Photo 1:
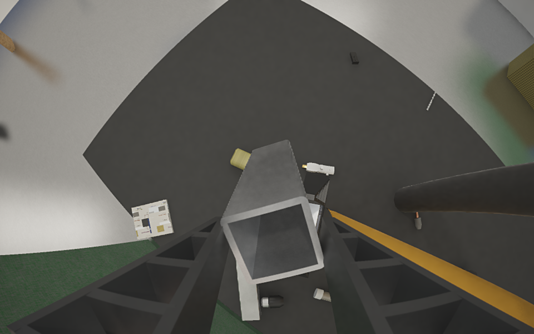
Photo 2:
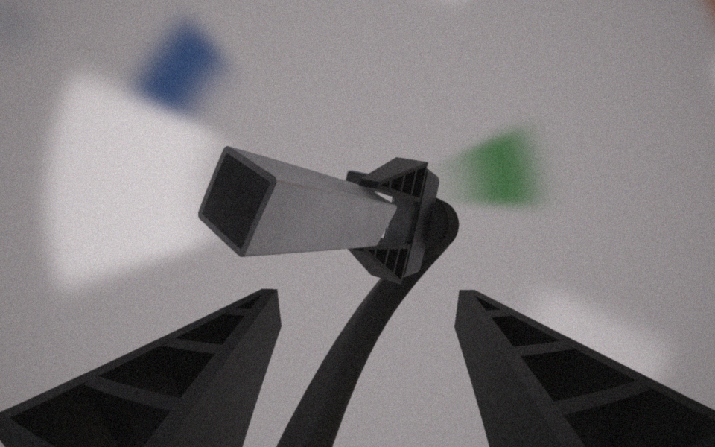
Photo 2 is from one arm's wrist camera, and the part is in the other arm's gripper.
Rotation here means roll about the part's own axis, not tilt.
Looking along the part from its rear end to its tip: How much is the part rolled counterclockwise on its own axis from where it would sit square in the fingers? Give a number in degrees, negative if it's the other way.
17

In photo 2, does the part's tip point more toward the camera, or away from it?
Toward

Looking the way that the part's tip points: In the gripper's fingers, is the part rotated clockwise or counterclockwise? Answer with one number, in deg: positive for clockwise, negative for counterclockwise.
-17

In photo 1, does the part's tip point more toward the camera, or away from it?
Away

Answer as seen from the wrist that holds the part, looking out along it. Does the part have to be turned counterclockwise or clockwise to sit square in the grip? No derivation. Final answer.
Clockwise

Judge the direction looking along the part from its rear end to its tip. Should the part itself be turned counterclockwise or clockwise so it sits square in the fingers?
Clockwise
